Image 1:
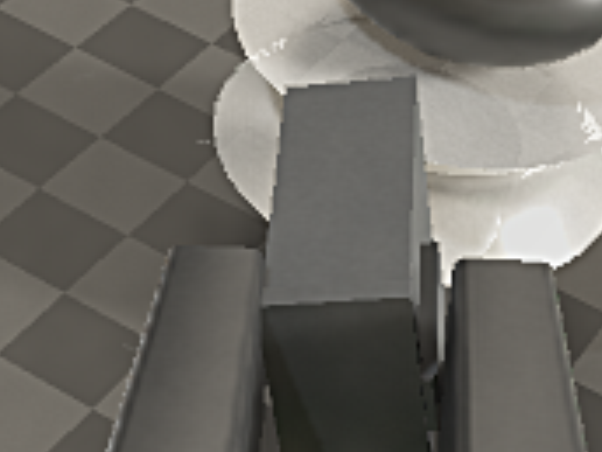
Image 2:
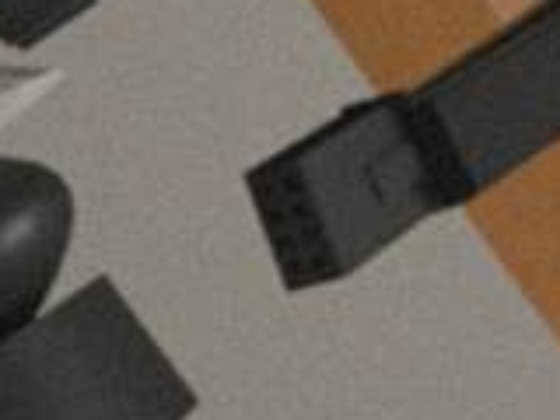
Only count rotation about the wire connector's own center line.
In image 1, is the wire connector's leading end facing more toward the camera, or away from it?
away
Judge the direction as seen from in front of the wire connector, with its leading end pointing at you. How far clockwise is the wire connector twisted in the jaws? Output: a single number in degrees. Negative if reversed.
8
